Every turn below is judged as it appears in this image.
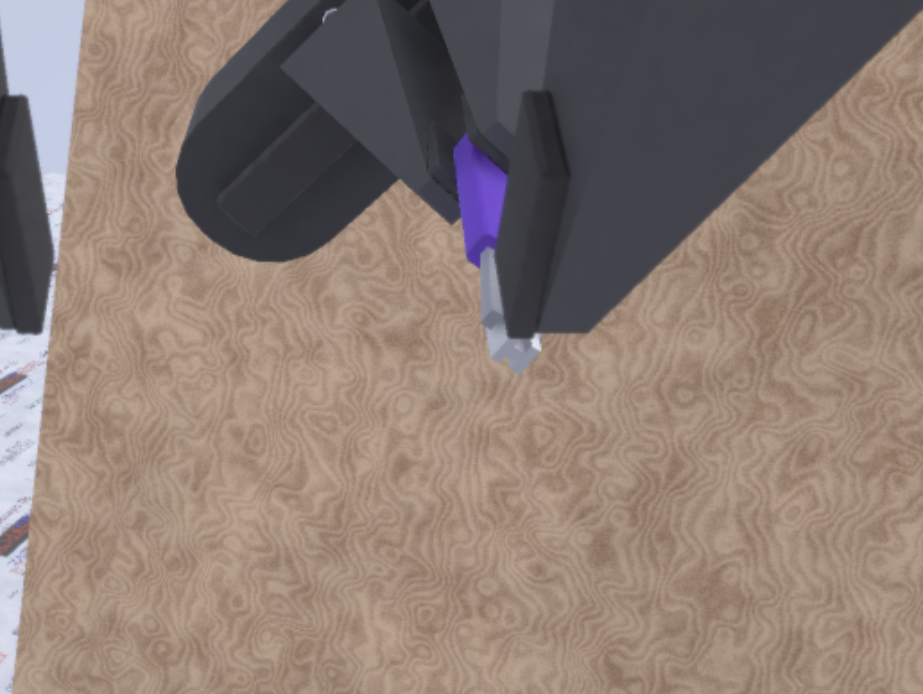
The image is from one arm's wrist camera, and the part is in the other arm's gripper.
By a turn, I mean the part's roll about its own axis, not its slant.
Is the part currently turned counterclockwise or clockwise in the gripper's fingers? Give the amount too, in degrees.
Counterclockwise, 10°
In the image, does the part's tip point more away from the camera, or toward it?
Toward
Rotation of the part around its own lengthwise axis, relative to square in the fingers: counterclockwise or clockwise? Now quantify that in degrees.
Counterclockwise, 10°
